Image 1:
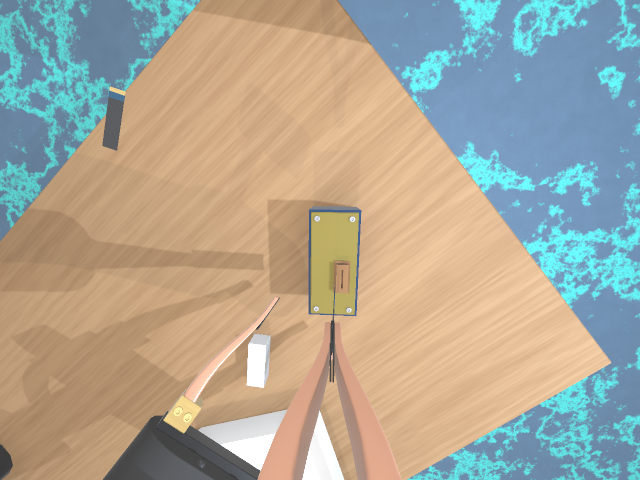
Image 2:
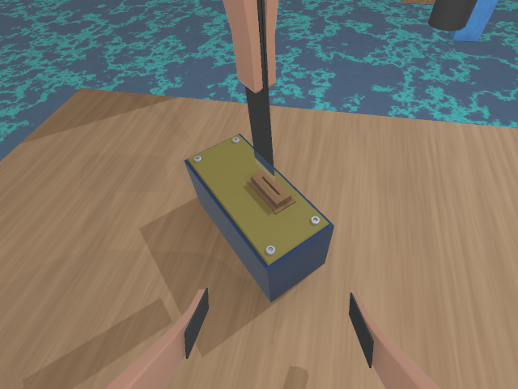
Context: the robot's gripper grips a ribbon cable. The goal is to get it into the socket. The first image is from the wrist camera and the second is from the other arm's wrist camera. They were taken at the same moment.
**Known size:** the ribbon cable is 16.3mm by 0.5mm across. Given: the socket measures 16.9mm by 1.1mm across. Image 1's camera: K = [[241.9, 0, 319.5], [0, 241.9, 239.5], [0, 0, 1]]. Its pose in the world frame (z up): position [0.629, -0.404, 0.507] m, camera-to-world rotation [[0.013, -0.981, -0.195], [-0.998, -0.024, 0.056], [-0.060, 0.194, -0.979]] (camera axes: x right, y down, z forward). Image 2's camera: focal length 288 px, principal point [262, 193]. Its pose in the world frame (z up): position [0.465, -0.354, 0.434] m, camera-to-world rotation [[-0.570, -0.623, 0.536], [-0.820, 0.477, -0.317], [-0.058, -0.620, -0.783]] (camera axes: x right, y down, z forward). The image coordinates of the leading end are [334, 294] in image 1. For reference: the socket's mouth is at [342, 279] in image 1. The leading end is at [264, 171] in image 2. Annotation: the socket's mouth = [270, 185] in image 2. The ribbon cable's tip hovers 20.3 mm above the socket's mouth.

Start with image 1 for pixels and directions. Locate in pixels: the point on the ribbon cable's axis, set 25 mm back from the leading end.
[333, 309]
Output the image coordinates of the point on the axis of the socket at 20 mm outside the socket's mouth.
[342, 288]
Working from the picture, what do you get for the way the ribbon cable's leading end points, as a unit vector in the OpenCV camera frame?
[0.08, -0.19, 0.98]
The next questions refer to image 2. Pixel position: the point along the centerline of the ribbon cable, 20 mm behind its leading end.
[261, 141]
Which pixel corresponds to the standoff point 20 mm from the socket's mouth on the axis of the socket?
[268, 160]
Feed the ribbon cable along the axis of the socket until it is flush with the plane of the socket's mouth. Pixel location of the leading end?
[266, 196]
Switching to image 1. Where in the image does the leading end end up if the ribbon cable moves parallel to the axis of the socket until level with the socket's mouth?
[334, 284]
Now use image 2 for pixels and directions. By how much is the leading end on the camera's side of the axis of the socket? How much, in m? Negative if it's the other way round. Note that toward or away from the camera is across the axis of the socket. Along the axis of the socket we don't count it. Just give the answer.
0.0078
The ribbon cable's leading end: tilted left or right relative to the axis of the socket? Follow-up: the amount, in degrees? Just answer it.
1.1 degrees right
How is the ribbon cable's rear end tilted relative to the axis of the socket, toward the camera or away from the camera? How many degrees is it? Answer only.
0.7 degrees toward
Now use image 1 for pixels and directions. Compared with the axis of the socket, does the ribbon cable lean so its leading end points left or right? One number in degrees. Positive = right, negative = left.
1.3
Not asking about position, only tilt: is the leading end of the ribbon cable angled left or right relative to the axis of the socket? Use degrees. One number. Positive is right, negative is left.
1.3
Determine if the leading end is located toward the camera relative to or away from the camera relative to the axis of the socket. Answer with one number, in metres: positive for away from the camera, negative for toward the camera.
0.0048
